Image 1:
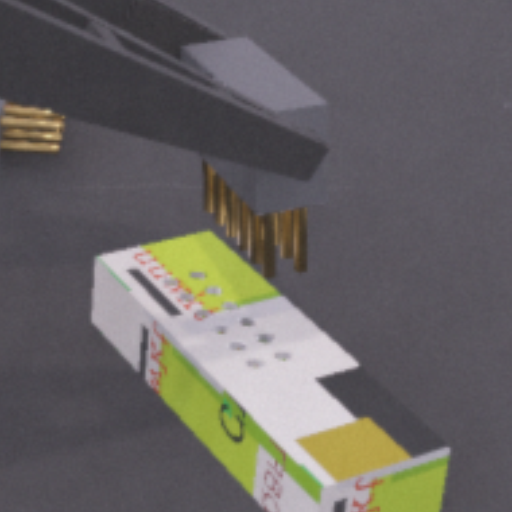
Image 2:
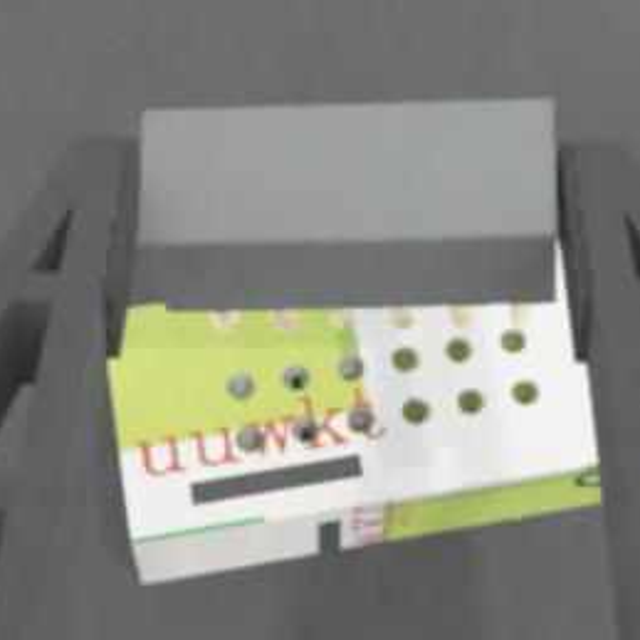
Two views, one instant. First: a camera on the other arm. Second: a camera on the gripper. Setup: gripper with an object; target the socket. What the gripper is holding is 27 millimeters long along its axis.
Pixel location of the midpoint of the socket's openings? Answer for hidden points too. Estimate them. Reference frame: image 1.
(225, 316)
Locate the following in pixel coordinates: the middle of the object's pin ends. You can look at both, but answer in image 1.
(253, 238)
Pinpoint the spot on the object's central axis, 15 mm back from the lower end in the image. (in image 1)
(252, 149)
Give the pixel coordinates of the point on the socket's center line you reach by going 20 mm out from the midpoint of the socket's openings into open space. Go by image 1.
(236, 204)
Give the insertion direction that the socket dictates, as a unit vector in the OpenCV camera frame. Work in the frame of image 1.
[-0.07, 0.91, 0.42]
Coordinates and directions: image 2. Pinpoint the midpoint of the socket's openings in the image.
(383, 388)
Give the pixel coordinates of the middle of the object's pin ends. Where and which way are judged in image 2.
(373, 290)
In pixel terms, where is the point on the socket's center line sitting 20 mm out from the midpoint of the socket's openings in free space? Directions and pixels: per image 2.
(390, 302)
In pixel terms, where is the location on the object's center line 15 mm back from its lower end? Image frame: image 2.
(358, 229)
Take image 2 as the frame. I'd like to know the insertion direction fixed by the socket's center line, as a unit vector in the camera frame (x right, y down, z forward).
[-0.03, 0.49, 0.87]
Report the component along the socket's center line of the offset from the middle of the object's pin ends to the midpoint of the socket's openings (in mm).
12.9
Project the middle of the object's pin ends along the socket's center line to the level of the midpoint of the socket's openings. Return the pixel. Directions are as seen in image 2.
(370, 346)
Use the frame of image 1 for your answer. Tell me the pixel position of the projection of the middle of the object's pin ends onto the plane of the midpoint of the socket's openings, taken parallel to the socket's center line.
(246, 309)
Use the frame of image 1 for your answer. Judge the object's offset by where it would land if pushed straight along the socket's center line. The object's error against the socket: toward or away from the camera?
Away
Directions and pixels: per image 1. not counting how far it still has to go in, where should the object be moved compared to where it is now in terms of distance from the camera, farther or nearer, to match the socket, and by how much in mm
nearer, 2.8 mm
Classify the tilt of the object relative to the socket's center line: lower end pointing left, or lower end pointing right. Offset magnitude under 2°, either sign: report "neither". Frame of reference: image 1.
Right
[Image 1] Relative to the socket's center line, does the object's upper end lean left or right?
Left
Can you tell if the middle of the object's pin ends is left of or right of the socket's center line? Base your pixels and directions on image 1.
Right
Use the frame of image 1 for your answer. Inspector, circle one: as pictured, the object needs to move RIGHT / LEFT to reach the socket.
Left
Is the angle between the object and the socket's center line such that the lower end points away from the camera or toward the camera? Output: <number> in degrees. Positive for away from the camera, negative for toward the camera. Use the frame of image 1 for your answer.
-3.8
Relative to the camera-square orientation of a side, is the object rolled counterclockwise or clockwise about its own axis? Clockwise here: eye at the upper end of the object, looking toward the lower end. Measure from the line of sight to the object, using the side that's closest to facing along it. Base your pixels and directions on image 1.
Counterclockwise
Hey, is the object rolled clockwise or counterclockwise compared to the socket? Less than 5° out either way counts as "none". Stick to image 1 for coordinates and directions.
Clockwise
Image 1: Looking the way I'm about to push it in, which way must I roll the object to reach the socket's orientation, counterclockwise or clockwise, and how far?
Counterclockwise, 10.9°.
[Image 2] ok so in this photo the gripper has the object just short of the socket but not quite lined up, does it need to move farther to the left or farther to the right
farther to the right
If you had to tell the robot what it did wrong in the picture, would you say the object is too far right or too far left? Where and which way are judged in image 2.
I'd say it's too far left.
